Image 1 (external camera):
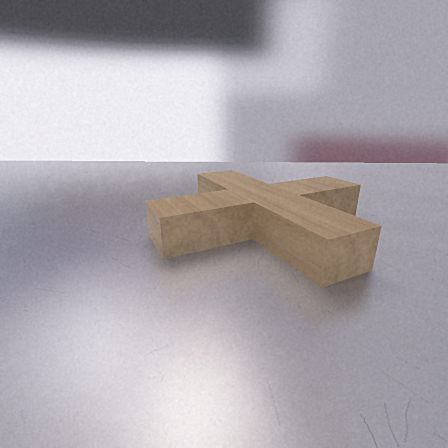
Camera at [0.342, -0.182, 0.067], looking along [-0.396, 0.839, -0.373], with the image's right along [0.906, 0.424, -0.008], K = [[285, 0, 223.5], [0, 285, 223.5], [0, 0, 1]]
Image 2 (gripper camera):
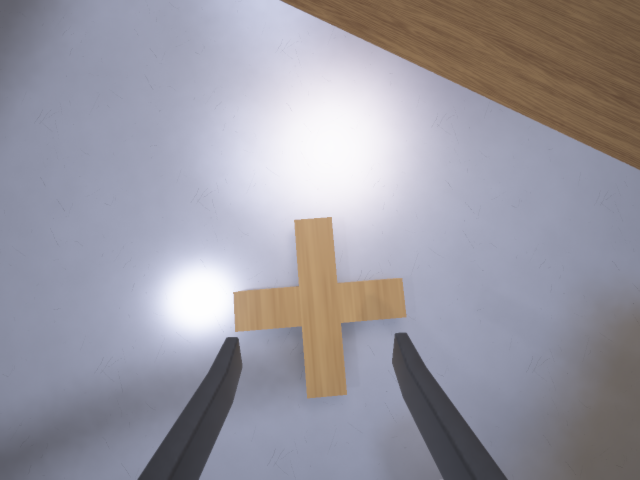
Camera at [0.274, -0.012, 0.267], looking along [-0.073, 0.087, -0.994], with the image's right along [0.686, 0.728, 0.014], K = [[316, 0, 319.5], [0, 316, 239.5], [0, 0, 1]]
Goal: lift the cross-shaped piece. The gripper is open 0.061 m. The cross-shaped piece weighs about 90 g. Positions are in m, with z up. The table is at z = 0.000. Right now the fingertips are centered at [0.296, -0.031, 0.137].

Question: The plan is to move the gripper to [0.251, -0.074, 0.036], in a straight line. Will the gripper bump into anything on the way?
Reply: No

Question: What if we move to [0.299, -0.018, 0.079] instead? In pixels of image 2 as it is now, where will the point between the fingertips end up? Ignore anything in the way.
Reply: [336, 314]

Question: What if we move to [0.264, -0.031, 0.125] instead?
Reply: [268, 290]
